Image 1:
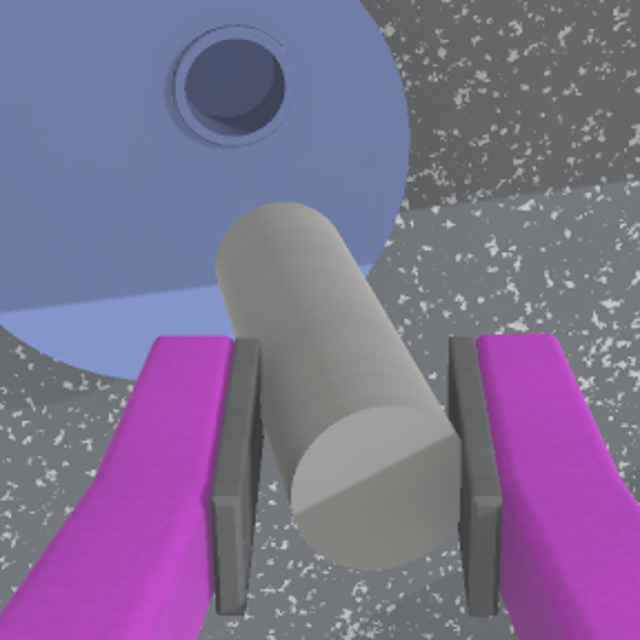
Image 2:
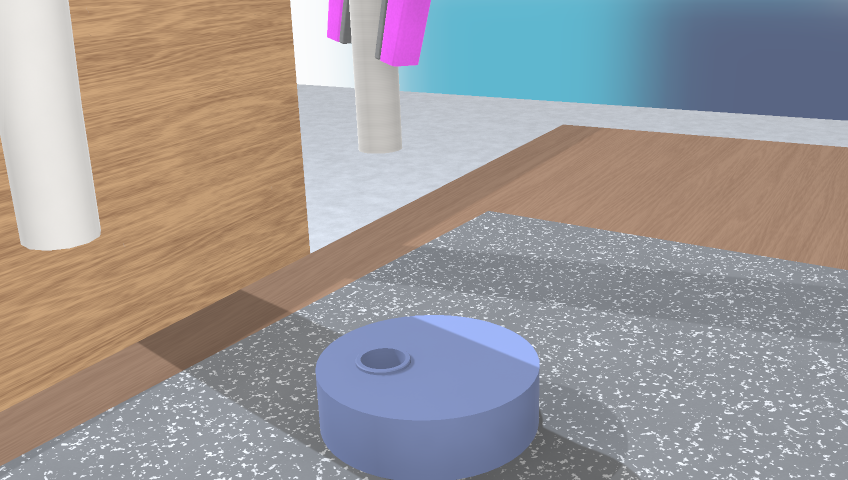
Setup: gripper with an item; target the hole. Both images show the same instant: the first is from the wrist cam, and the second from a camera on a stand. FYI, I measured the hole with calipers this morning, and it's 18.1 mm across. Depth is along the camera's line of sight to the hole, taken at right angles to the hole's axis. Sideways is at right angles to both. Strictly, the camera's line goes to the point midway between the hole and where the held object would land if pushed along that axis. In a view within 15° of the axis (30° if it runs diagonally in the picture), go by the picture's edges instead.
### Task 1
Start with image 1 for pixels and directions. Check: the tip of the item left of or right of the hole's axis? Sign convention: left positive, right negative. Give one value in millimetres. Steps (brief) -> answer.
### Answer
Leading end at (280, 264), hole at (235, 88)
Gap along the axis ≈ 86.3 mm
Pushed straight in, it lands at (208, 90)
Its miss has a component of 25.1 px left
Scale that way ≈ 5.6 px/mm
Offset = 25.1 / 5.6 = 4.5 mm
Answer: 4.5
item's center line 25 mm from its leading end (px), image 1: (319, 350)
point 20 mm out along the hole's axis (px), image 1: (249, 117)
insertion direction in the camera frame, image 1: [-0.16, -0.31, 0.94]
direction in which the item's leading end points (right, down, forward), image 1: [-0.18, -0.31, 0.93]
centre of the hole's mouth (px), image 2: (383, 358)
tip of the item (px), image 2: (380, 148)
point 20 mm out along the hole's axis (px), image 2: (380, 312)
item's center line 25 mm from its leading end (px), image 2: (376, 79)
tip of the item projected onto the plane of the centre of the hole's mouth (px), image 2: (390, 362)
